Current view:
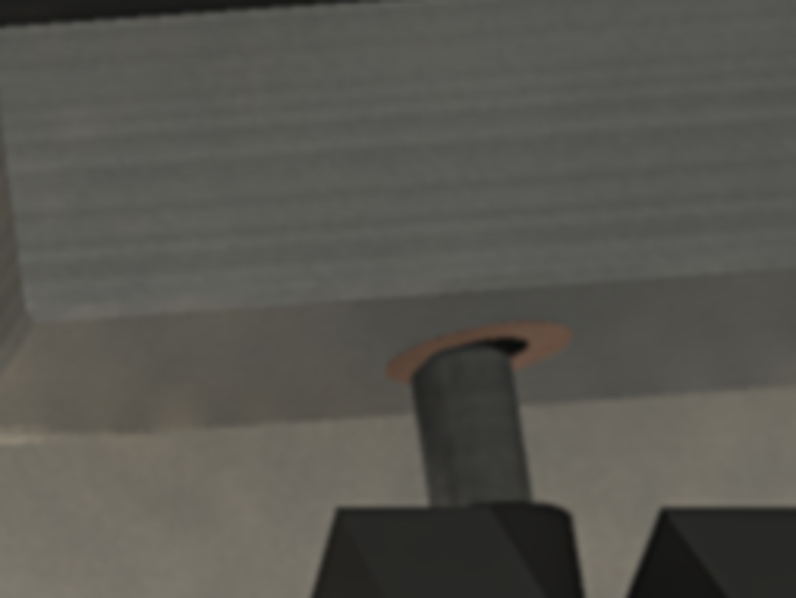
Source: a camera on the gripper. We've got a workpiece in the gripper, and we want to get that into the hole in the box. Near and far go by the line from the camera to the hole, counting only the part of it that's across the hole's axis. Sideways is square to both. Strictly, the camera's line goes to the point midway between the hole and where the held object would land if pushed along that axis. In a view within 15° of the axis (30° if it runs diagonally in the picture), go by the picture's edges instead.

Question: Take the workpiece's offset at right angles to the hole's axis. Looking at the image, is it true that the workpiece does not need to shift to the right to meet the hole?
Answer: No
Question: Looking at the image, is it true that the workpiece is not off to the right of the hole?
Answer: Yes
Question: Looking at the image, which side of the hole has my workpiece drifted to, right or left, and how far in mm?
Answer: Left, 1.1 mm
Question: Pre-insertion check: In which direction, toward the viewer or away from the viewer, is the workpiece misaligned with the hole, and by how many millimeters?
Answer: Toward the viewer, 10.4 mm
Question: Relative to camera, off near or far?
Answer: Near
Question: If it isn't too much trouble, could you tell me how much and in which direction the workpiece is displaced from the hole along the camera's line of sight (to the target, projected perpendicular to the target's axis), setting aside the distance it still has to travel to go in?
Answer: 10.4 mm toward the camera
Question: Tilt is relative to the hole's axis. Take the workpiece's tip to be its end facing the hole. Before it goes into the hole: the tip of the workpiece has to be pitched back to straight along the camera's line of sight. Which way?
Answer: Toward the lens
